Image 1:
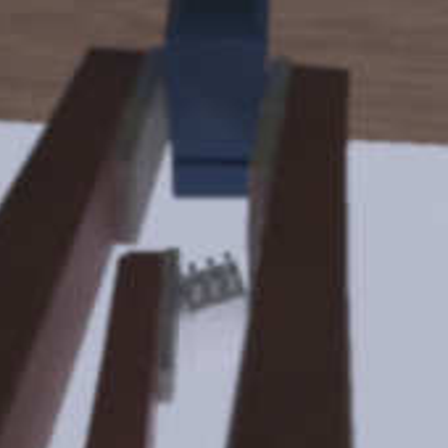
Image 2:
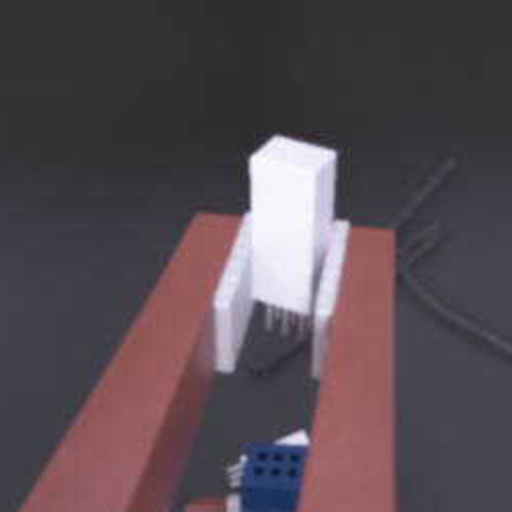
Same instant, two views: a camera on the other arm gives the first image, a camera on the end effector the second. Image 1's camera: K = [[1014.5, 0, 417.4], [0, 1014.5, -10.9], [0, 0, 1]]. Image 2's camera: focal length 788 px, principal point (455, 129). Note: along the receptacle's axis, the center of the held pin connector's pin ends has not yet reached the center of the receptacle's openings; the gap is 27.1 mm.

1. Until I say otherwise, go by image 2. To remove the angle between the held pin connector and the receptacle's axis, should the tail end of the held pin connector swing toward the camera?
Yes

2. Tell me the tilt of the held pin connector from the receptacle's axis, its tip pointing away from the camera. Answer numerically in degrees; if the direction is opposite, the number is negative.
-6

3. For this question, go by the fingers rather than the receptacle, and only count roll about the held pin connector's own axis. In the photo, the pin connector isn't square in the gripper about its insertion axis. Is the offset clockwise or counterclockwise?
Clockwise

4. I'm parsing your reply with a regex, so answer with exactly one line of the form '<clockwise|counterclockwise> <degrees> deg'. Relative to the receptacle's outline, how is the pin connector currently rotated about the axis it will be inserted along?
clockwise 19 deg

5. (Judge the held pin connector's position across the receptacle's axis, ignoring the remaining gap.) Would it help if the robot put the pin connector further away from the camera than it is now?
No

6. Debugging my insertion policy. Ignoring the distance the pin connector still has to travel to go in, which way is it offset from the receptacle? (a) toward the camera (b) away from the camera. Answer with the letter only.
b
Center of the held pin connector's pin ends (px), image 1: (212, 267)
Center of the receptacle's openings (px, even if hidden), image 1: (219, 173)
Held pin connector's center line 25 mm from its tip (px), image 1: (214, 338)
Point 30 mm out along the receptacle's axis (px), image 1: (219, 304)
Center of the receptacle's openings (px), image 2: (277, 463)
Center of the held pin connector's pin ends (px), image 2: (289, 326)
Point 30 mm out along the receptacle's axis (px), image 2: (276, 334)
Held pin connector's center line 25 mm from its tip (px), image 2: (293, 177)
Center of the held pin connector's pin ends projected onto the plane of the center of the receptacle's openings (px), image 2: (289, 441)
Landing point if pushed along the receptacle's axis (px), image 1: (211, 146)
